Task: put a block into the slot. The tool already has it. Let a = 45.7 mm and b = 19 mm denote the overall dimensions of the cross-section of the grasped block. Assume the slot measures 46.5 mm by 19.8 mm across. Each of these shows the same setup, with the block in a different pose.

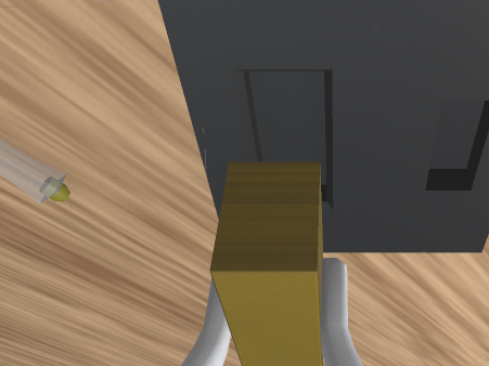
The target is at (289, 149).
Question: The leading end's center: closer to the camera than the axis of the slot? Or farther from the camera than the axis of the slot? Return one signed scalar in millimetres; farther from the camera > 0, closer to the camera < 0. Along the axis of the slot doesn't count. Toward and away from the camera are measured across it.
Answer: 0.0

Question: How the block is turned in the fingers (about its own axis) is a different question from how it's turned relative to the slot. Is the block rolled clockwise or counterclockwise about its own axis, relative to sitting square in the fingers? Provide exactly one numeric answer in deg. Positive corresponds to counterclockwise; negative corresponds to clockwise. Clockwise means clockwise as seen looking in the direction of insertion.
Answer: 0

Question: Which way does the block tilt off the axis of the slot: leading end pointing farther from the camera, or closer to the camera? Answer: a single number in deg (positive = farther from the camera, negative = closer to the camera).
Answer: 0

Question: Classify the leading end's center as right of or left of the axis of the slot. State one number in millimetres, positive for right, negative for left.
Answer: 0.0

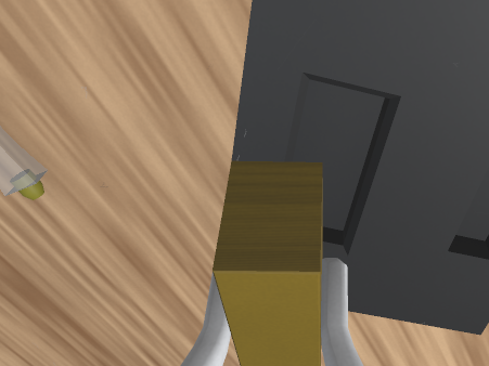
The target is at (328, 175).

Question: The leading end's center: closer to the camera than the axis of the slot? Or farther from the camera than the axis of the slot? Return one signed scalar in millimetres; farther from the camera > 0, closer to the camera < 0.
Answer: +6.4

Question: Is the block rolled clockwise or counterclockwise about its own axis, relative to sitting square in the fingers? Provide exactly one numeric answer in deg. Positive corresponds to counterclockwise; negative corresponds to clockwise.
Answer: -1

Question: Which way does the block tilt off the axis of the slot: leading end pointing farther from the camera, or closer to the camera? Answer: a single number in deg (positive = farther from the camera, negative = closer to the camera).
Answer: -14

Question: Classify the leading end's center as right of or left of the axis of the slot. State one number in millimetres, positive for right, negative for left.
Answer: -9.7

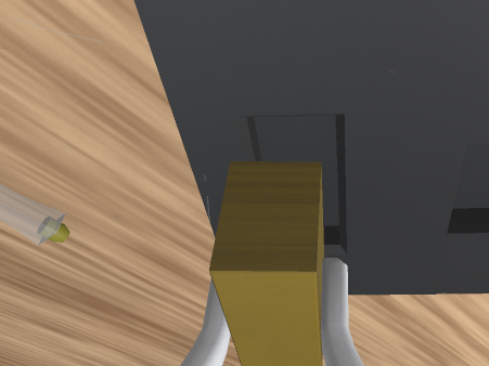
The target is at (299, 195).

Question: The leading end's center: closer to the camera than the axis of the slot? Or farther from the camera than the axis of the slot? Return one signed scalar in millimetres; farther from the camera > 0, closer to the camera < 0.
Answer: +1.3

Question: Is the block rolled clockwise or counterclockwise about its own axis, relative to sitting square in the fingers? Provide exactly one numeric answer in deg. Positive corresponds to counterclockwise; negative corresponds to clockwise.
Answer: 0

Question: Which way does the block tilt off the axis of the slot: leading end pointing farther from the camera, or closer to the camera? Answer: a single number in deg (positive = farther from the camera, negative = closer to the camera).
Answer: 0

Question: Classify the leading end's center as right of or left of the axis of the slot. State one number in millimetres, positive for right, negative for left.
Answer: -3.0

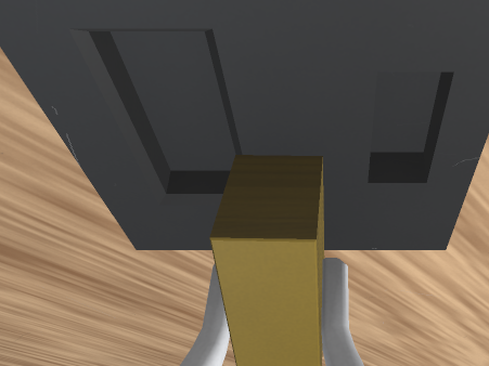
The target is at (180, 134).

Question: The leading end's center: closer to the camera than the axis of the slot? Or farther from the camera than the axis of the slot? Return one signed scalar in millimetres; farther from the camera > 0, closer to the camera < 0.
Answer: +22.4

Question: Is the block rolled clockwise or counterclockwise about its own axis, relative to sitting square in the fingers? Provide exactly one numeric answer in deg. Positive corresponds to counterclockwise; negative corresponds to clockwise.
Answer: 0

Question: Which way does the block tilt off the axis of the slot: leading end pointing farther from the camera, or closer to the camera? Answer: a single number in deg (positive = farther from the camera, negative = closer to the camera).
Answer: +18

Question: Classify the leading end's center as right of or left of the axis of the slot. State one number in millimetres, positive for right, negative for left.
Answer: +25.7

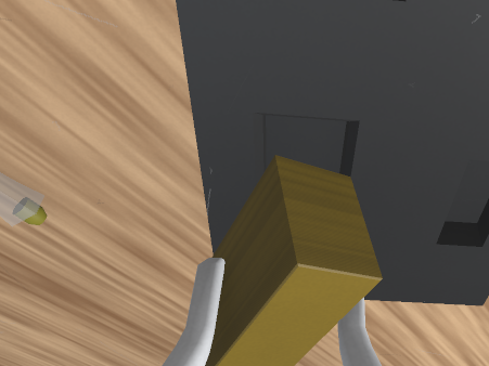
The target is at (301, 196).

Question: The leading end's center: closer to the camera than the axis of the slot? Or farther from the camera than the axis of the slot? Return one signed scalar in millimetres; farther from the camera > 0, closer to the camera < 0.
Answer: -0.2

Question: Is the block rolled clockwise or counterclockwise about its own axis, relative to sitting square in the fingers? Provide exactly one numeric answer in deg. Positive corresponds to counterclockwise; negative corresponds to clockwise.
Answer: -31

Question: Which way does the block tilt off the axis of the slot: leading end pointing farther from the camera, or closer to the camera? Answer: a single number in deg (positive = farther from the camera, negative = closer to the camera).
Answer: -1

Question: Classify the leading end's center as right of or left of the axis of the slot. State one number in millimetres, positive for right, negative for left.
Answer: -7.5

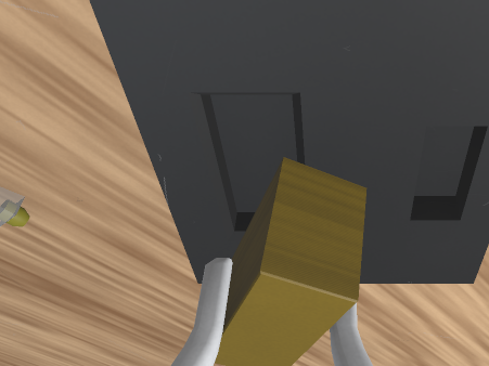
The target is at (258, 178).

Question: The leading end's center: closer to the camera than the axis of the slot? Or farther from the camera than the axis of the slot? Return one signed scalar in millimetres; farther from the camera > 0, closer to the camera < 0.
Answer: +3.8

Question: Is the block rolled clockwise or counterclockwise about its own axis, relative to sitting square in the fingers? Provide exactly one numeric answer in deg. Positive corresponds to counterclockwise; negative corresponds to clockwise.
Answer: -24

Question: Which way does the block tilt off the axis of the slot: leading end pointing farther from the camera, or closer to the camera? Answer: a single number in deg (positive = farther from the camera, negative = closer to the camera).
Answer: -3

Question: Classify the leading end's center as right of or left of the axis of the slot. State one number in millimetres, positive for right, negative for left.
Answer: +8.9

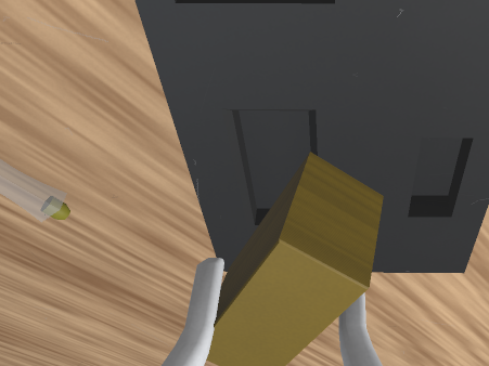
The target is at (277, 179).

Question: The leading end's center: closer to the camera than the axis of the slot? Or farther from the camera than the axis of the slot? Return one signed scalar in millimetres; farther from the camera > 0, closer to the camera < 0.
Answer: -10.2

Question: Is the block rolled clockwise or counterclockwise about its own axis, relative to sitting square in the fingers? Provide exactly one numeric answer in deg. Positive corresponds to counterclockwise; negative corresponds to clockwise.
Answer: -31

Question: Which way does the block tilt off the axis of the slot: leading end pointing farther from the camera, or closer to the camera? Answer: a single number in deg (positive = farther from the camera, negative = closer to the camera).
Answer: +9

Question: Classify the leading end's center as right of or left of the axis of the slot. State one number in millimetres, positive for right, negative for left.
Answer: +6.8

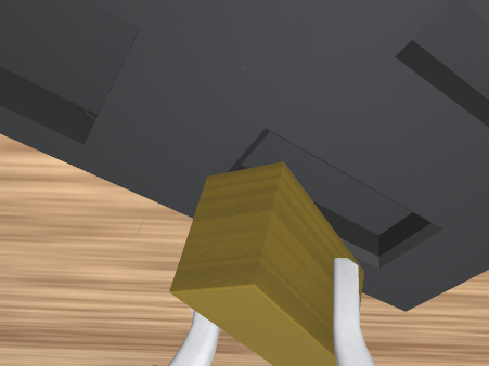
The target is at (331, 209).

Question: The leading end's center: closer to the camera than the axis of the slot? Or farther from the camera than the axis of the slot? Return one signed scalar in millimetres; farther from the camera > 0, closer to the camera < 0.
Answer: +5.6

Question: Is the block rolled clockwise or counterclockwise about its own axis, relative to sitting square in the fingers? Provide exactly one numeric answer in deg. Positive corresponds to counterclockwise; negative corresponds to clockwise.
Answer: +24

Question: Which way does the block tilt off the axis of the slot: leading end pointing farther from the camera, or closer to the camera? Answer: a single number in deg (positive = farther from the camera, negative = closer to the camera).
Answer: -4

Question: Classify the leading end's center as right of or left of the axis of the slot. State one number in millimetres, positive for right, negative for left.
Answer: -8.4
